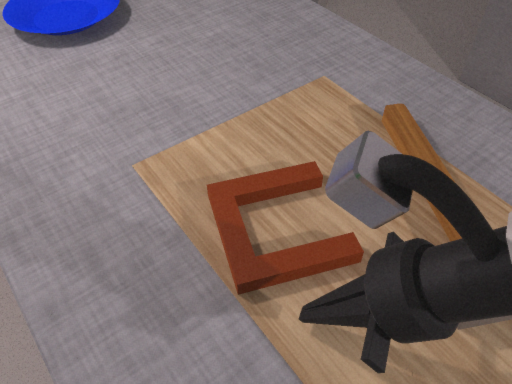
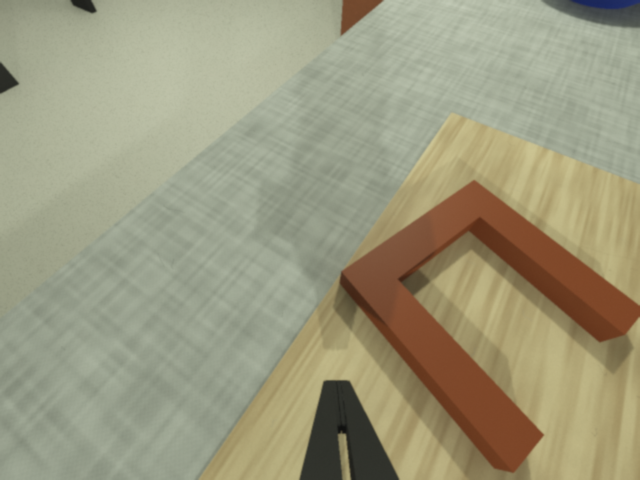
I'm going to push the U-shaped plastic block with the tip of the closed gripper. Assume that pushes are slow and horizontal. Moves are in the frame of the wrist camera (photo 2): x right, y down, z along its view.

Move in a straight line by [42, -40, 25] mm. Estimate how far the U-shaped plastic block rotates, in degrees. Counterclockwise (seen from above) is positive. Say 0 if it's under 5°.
-7
